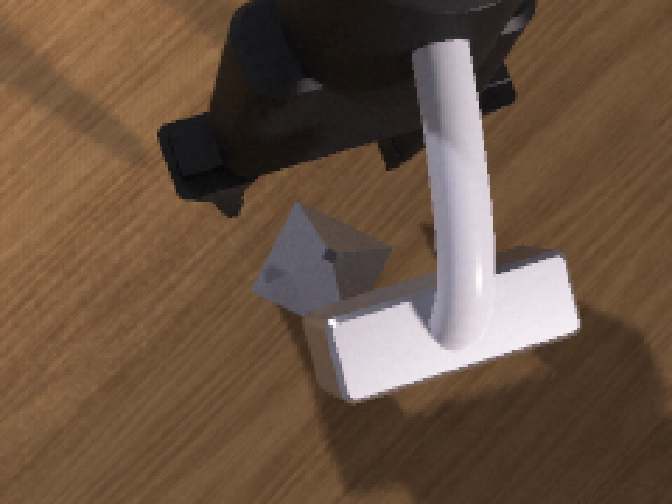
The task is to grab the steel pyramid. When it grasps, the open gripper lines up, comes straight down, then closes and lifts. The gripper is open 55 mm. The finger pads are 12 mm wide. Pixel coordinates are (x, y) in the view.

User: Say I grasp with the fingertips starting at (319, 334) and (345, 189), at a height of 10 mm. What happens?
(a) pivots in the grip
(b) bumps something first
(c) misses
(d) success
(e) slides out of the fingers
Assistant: e
